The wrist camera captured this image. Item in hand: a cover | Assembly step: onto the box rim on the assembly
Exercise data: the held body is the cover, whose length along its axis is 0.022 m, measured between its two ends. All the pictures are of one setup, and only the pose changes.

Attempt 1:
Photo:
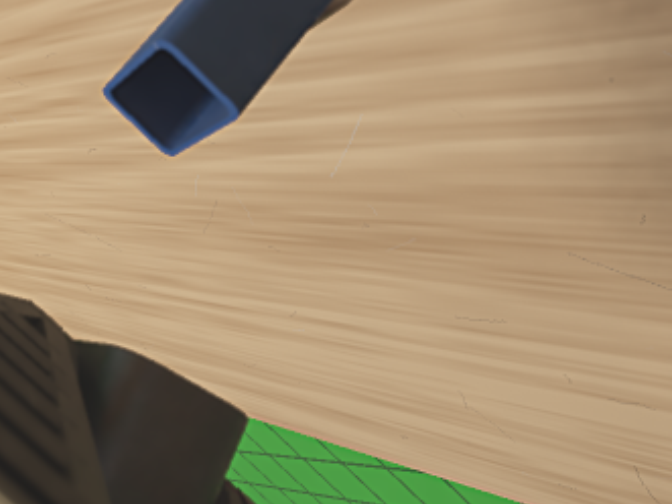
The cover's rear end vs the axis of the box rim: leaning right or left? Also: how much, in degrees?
right, 13°
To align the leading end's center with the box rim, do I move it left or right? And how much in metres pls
left, 0.0157 m
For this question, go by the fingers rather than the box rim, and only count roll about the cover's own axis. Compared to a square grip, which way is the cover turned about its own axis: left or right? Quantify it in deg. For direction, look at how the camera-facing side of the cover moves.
right, 7°
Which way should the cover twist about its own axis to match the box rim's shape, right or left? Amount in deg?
left, 6°
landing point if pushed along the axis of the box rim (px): (249, 234)

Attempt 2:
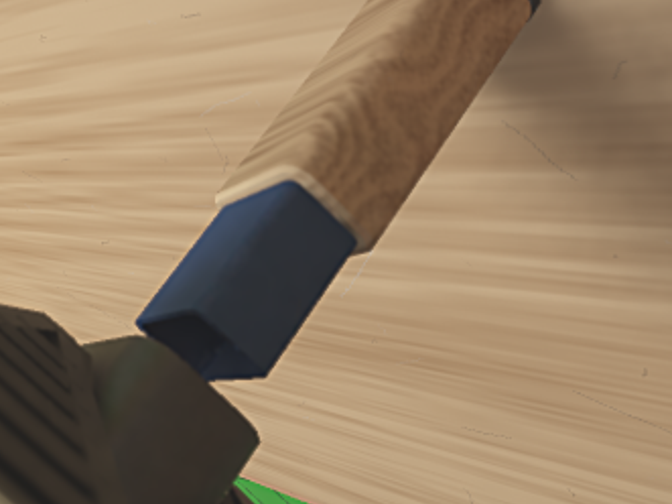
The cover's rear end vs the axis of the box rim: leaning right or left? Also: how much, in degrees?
0°
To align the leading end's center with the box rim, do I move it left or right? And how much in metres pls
0.0000 m
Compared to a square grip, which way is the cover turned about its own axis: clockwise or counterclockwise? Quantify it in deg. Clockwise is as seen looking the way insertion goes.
0°
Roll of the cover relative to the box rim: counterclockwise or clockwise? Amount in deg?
0°
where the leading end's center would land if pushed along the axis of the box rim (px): (196, 347)

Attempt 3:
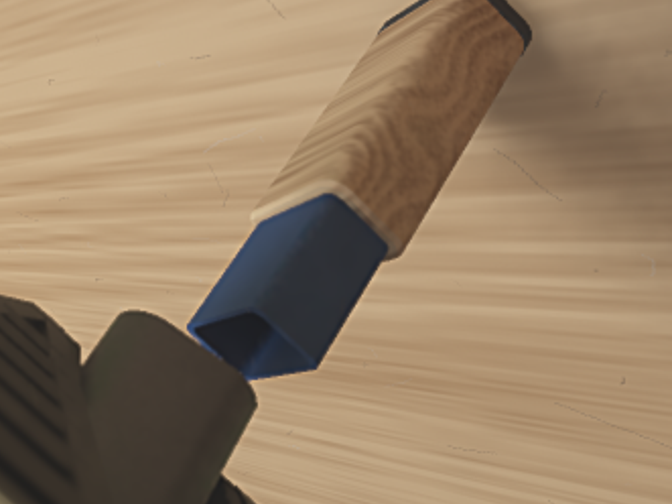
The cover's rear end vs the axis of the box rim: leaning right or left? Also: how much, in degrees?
right, 2°
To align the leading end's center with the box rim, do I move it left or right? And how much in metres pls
right, 0.0052 m
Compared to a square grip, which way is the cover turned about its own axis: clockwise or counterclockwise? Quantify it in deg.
counterclockwise, 16°
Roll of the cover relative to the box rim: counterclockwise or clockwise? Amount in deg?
counterclockwise, 16°
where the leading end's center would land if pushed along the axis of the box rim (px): (223, 301)

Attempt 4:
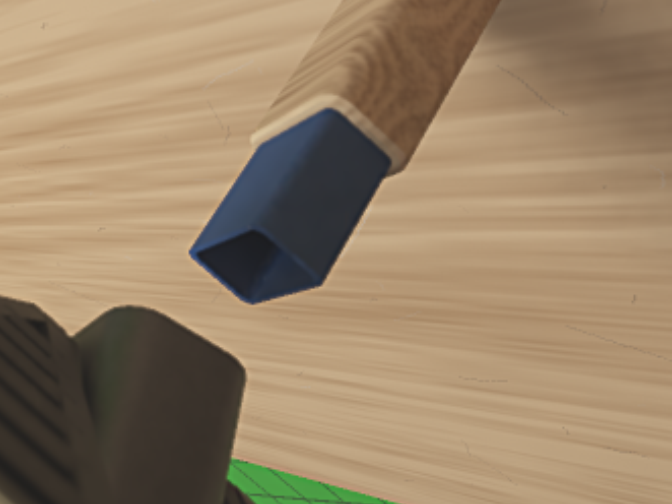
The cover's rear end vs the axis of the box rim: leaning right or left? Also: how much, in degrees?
right, 15°
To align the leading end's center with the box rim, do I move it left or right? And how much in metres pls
right, 0.0046 m
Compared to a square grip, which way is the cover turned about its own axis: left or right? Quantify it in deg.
left, 3°
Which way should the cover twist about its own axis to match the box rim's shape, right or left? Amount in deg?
0°
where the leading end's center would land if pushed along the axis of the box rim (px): (221, 241)

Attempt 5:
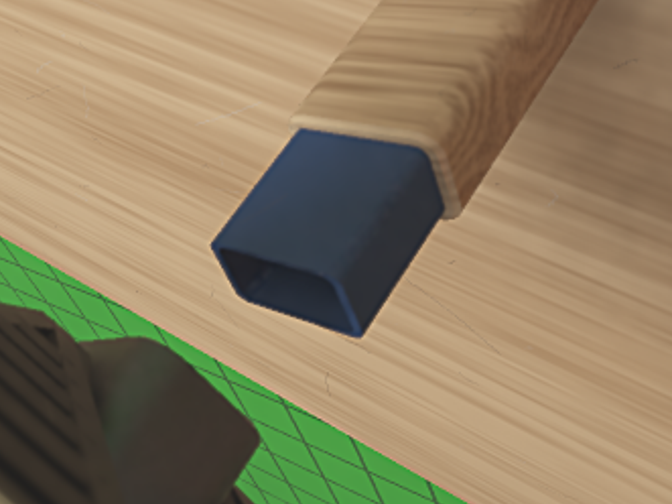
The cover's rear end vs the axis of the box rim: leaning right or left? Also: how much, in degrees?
right, 1°
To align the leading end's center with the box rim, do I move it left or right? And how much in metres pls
right, 0.0041 m
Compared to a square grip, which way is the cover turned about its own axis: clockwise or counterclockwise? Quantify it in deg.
clockwise, 3°
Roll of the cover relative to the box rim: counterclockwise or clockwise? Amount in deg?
counterclockwise, 29°
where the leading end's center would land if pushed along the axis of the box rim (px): (246, 276)

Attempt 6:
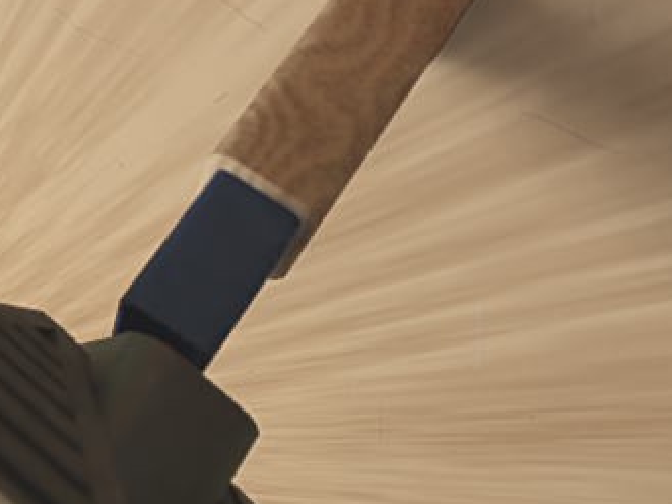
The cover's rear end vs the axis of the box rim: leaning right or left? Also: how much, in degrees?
right, 1°
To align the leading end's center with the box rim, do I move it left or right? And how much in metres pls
left, 0.0028 m
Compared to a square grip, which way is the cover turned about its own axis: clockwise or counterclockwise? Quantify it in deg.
0°
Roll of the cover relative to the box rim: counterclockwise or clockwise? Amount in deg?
clockwise, 22°
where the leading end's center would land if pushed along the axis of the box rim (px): (176, 365)

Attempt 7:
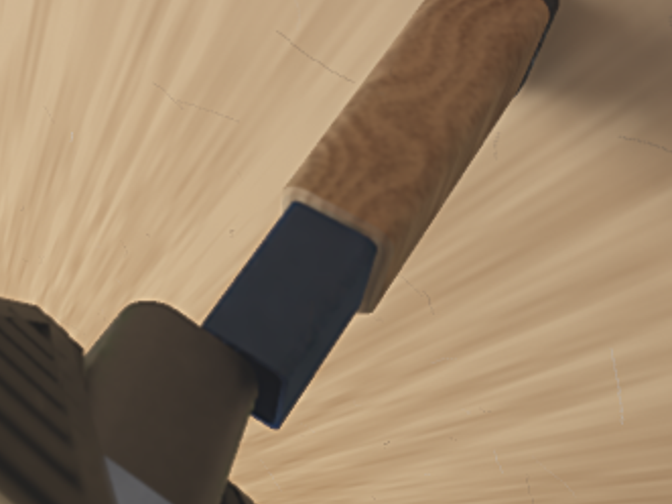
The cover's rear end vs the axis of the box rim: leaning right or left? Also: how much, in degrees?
right, 8°
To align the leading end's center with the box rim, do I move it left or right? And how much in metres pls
right, 0.0069 m
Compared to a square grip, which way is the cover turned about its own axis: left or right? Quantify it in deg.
left, 11°
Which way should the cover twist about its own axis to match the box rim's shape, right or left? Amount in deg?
left, 21°
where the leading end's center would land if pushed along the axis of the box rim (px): (185, 348)
